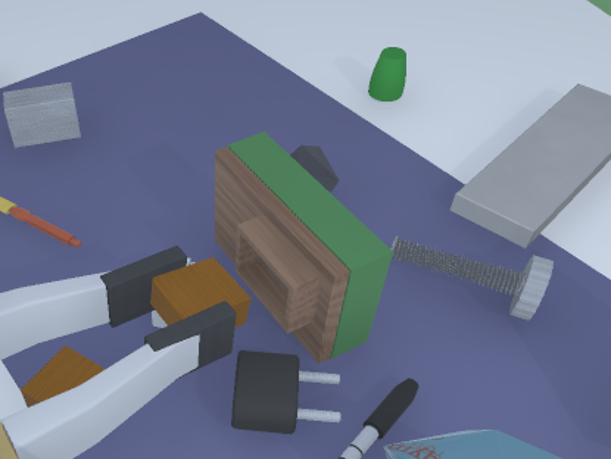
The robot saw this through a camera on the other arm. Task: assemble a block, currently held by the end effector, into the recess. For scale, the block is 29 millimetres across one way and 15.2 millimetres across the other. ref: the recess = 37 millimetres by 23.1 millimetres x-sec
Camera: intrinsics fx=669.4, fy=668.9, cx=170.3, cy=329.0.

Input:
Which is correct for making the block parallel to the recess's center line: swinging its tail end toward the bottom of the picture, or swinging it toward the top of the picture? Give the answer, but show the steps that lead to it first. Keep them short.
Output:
Leading end at (230, 289)
30 mm back along its center line: (171, 311)
If it were straight, that would be at (169, 316)
The difference has a component of 3.7 px toward the top of the picture
At about 2.37 px/mm, that's 3.7 / 2.37 = 1.6 mm
Its tail end leans asin(1.6 / 30) = 3° that way, so its leading end points toward the bottom of the picture
Answer: down

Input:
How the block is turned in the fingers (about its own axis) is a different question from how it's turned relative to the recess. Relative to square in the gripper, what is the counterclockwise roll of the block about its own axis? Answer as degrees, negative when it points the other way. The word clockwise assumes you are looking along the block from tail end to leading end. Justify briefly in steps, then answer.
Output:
Across its leading end, its midline runs from (213, 270) to (248, 309)
Square in the fingers, that would run from (213, 270) to (248, 309)
So it's rolled about 0°
Answer: 0

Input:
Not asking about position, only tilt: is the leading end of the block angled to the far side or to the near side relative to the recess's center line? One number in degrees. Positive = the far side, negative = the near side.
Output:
9

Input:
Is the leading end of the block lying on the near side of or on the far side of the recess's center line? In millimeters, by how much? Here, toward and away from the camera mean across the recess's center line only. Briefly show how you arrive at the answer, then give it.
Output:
Leading end at (230, 289), recess at (262, 279)
Gap along the axis ≈ 11.9 mm
Pushed straight in, it lands at (253, 279)
Its miss has a component of 7.4 px to the far side
Scale that way ≈ 0.92 px/mm
Offset = 7.4 / 0.92 = 8.0 mm
Answer: far side, 8.0 mm
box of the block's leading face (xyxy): [211, 259, 251, 320]
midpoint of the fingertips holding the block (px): (204, 298)
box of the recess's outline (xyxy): [238, 233, 288, 325]
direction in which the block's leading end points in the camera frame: [0.85, -0.33, 0.40]
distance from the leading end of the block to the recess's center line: 8.2 mm
